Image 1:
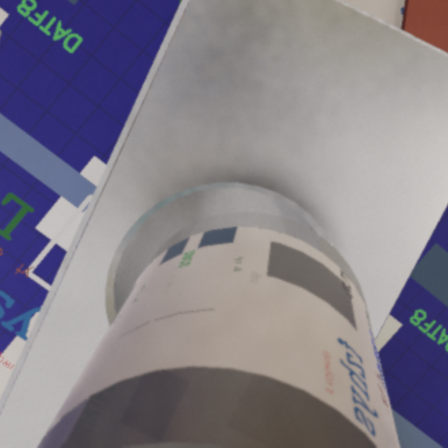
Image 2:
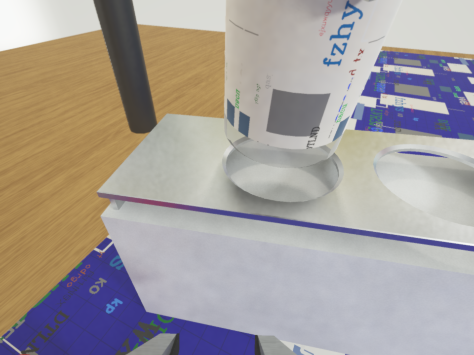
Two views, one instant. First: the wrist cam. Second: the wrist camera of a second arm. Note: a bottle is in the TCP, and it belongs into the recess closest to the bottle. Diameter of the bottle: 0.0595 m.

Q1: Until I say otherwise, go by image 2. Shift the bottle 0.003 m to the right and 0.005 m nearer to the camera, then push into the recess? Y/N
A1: No. Tilt the bottle's rear end 4° to the left and 8° further from the camera, pivoting on its leading end. Then make that move, and guide it straight in.
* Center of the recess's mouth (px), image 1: x=225, y=297
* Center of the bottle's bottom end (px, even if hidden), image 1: x=249, y=322
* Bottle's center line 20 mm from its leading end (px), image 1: x=242, y=365
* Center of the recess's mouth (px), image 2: x=281, y=160
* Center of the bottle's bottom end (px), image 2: x=280, y=131
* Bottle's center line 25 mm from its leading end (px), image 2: x=289, y=86
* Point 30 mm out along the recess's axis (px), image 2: x=288, y=109
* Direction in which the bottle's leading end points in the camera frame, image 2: [-0.03, 0.67, 0.74]
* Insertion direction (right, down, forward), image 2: [0.00, 0.77, 0.64]
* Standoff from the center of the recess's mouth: 0.015 m
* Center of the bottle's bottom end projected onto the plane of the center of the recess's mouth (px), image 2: x=276, y=155
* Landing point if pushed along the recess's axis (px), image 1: x=244, y=295
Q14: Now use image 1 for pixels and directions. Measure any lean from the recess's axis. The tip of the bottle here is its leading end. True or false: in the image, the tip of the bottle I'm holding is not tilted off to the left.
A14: True
